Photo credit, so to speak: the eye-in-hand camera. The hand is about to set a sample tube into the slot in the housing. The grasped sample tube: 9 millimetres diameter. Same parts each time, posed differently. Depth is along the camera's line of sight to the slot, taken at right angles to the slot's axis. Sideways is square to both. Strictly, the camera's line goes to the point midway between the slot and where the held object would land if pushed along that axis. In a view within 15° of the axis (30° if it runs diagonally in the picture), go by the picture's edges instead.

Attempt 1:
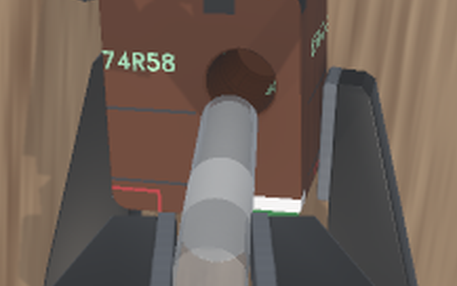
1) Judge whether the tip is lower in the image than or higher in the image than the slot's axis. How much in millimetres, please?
lower, 5 mm

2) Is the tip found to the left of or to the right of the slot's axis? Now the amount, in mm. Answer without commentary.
left, 1 mm
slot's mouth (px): (240, 84)
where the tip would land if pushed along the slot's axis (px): (233, 114)

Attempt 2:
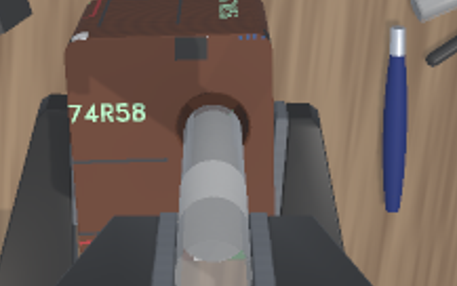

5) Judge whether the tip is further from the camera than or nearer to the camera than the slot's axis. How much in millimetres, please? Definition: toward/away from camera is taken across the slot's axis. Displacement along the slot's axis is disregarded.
0 mm

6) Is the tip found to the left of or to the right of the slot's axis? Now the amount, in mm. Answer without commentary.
0 mm
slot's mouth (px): (213, 127)
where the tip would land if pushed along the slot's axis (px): (213, 127)

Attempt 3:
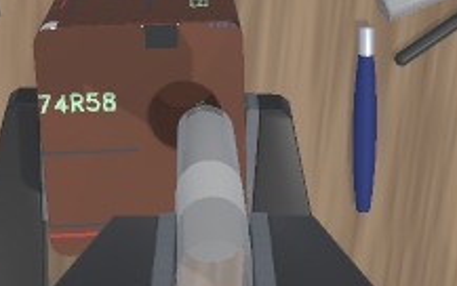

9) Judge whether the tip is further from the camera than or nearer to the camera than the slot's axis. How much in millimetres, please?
further, 2 mm

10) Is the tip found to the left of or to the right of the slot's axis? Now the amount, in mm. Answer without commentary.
right, 3 mm
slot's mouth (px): (184, 117)
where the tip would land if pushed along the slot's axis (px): (205, 129)

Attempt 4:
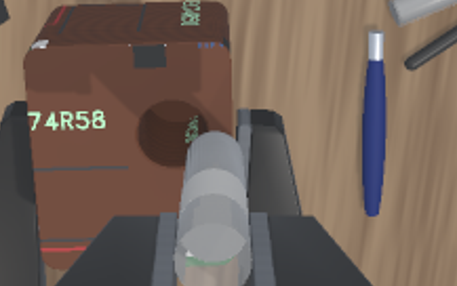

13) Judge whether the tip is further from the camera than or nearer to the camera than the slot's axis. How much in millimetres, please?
further, 3 mm

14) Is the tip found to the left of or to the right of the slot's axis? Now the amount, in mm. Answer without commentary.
right, 7 mm
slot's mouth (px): (172, 135)
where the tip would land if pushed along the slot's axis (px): (214, 155)

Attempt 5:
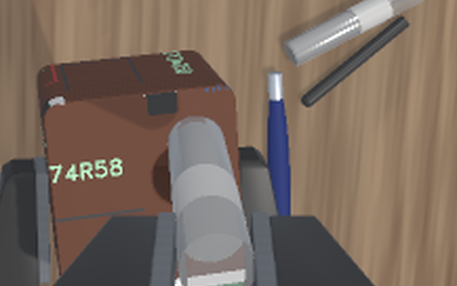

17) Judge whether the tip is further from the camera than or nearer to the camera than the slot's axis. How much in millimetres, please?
nearer, 9 mm
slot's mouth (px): (185, 175)
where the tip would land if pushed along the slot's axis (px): (183, 121)

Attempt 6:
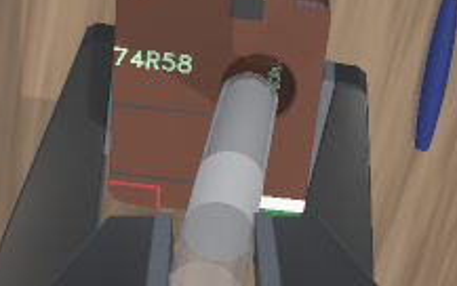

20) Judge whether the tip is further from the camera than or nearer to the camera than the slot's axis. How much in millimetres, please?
further, 1 mm

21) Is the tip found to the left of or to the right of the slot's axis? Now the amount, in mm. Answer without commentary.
left, 1 mm
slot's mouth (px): (258, 89)
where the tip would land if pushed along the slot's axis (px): (249, 94)

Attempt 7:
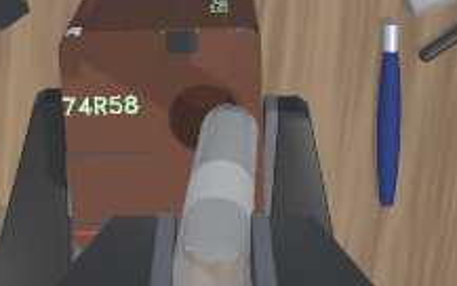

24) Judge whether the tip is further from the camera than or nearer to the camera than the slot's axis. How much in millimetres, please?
0 mm

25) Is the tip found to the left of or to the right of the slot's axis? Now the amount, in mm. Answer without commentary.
right, 4 mm
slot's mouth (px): (203, 119)
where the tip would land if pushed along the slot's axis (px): (229, 118)

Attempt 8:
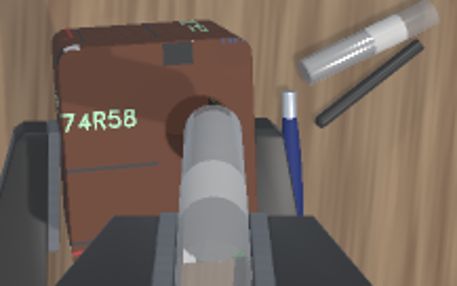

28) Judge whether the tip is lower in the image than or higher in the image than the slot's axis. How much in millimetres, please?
higher, 2 mm

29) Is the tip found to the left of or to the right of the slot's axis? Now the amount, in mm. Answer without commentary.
0 mm
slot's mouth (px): (199, 129)
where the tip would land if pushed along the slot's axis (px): (200, 115)
